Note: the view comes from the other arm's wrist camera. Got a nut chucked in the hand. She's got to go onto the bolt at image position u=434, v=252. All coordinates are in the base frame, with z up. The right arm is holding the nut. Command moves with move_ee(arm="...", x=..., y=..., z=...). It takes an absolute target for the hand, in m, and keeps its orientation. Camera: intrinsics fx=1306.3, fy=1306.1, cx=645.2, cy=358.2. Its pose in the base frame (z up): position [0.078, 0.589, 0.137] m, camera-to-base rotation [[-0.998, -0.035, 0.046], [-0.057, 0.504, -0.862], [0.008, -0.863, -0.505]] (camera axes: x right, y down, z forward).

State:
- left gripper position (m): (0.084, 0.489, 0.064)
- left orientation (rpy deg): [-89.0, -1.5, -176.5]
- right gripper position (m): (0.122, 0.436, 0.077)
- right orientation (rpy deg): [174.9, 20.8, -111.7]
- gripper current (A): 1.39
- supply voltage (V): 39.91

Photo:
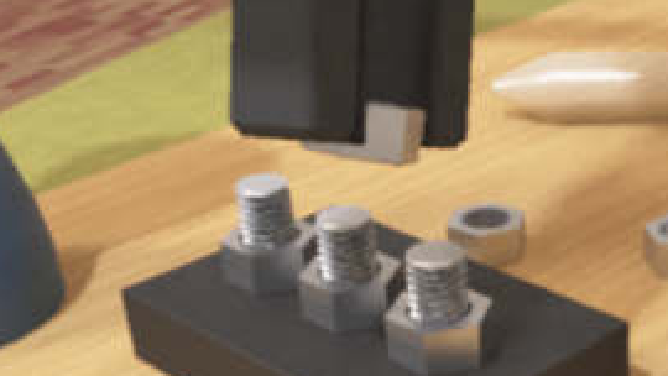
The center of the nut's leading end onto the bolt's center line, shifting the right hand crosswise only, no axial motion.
move_ee(arm="right", x=0.114, y=0.433, z=0.077)
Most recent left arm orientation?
[-89.0, -1.5, -176.5]
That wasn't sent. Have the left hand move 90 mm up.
move_ee(arm="left", x=0.084, y=0.489, z=0.154)
